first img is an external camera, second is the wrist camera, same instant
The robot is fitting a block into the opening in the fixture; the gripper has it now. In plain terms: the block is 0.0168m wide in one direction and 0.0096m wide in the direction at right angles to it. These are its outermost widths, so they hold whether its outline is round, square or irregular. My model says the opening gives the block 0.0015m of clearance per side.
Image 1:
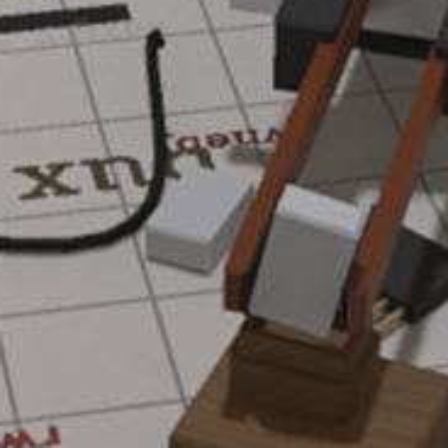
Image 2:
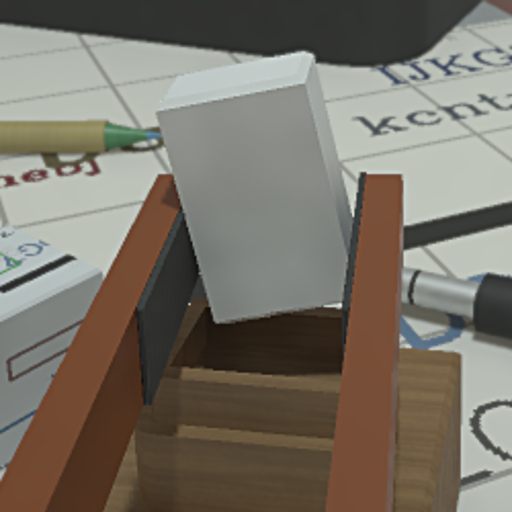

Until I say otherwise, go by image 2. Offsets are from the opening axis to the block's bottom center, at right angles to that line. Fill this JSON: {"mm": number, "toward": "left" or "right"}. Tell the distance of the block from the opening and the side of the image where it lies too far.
{"mm": 2.9, "toward": "right"}

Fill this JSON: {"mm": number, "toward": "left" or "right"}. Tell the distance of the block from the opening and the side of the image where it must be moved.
{"mm": 2.9, "toward": "left"}

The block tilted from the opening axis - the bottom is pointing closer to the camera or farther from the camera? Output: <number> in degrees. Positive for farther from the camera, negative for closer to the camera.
-2.1

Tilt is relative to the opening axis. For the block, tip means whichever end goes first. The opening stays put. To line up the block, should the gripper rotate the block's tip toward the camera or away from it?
Rotate the tip 2.1° away from the camera.

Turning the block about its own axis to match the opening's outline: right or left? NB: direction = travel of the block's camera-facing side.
left

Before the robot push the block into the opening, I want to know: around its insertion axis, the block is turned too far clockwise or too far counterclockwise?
Too far counterclockwise

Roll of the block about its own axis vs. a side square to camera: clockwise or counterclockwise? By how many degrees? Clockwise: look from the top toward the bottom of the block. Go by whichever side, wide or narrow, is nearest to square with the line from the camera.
clockwise, 13.8°

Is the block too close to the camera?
No.

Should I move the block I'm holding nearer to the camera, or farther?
I should move it nearer.

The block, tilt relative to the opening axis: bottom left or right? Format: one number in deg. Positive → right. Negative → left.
11.2

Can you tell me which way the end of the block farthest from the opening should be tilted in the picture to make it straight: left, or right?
Right

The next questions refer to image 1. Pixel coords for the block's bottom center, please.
[291, 313]

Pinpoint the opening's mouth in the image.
[306, 321]

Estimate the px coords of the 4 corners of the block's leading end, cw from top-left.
[261, 290], [330, 313], [322, 337], [251, 313]

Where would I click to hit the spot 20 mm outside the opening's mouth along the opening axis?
[309, 243]

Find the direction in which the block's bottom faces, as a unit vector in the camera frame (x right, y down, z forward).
[-0.21, 0.70, 0.68]

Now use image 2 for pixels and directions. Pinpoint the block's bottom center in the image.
[292, 294]

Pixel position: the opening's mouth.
[269, 342]

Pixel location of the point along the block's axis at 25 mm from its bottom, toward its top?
[242, 102]

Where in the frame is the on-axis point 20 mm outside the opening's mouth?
[262, 186]

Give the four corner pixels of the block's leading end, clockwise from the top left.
[236, 288], [356, 267], [352, 301], [225, 323]

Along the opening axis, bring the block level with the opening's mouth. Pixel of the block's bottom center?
[293, 325]

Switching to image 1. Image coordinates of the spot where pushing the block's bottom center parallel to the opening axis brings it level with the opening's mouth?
[290, 329]
